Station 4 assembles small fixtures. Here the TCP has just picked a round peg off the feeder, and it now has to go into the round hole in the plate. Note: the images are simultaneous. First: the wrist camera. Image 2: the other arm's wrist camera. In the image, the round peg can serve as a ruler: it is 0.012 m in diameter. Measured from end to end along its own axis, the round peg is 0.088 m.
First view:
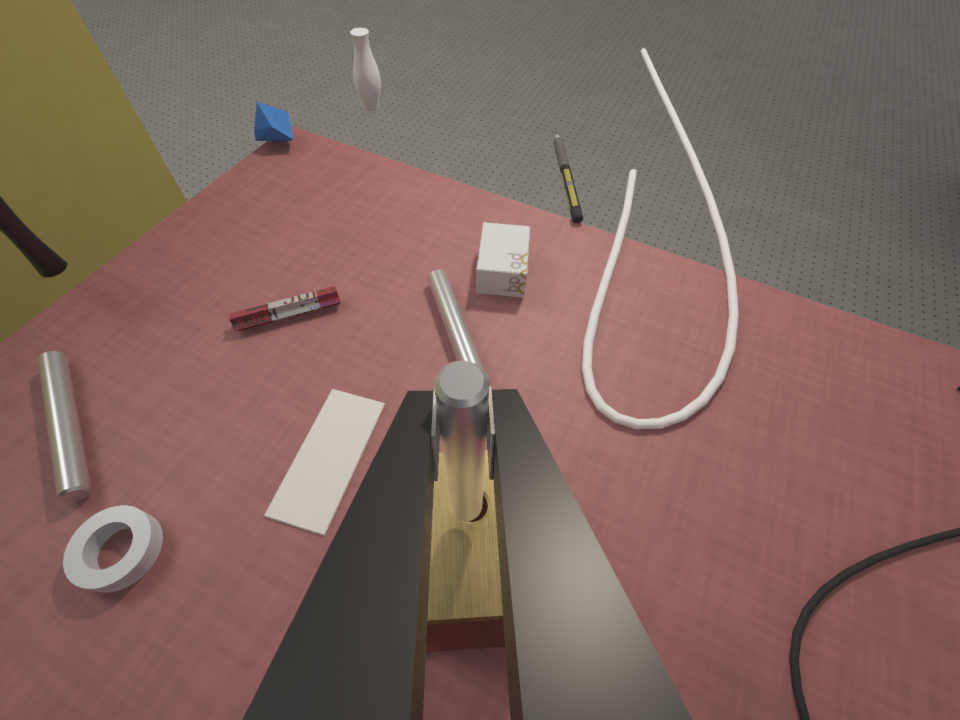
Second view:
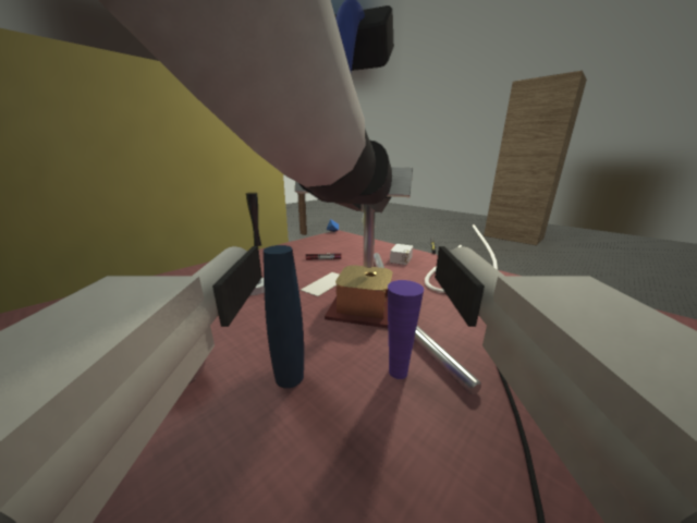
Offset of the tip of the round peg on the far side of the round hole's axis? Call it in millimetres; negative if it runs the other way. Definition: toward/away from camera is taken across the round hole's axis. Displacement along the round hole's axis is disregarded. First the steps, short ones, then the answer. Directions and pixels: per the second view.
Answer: The second view: tip at (368,266), round hole at (370,274)
The first view: tip at (465,505), round hole at (471,505)
Let g be the gap along the axis, d the offset away from the second view's camera, and s the offset to the right in the second view
s ≈ -3.0 mm
In the second view it looks 8.1 mm out along the axis: 0.92 g + 0.4 d = 8.1
In the first view it looks -0.2 mm out along the axis: 0.29 g + 0.93 d + 0.22 s = -0.2
Solving: g = 9.9 mm, d = -2.6 mm
Answer: -2.6
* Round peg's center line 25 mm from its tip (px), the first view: (464,481)
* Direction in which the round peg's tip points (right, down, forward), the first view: [-0.01, 0.56, 0.83]
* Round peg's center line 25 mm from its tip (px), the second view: (368,245)
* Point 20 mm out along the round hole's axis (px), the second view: (371,257)
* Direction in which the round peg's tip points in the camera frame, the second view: [0.00, 0.93, 0.35]
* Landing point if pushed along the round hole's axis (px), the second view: (368,274)
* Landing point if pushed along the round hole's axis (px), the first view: (465,513)
